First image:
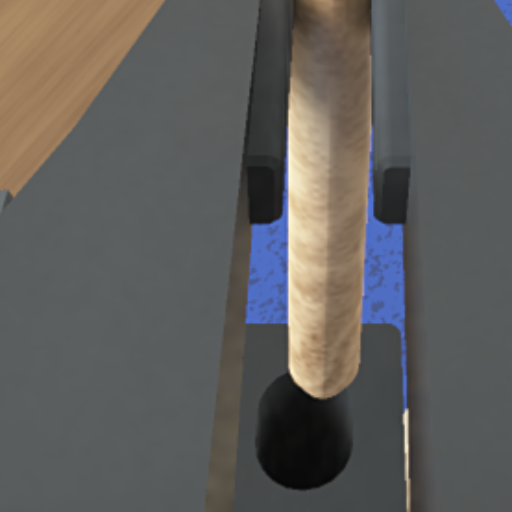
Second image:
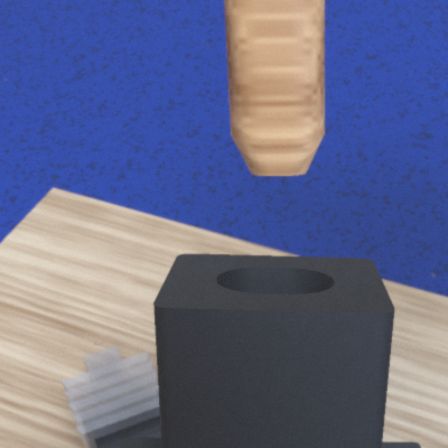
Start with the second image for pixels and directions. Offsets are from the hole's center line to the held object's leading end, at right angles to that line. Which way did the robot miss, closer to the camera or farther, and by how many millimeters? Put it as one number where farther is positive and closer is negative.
+2 mm
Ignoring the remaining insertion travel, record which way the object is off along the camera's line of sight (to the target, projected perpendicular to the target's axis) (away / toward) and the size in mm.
Away, 2 mm
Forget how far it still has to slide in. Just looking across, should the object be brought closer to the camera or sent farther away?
closer
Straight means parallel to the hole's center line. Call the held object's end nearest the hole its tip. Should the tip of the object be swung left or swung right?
It should be swung left.
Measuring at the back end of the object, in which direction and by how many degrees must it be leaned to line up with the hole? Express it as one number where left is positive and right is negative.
-3°
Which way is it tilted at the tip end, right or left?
right
